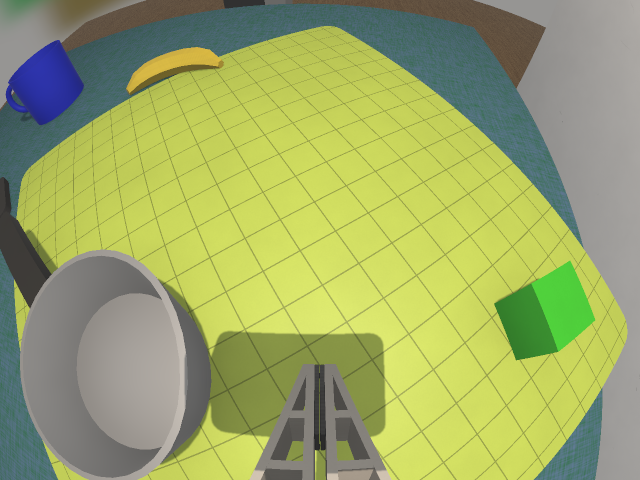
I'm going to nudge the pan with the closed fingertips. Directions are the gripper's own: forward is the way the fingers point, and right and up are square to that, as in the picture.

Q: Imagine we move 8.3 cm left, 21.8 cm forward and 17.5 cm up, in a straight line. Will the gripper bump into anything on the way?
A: No
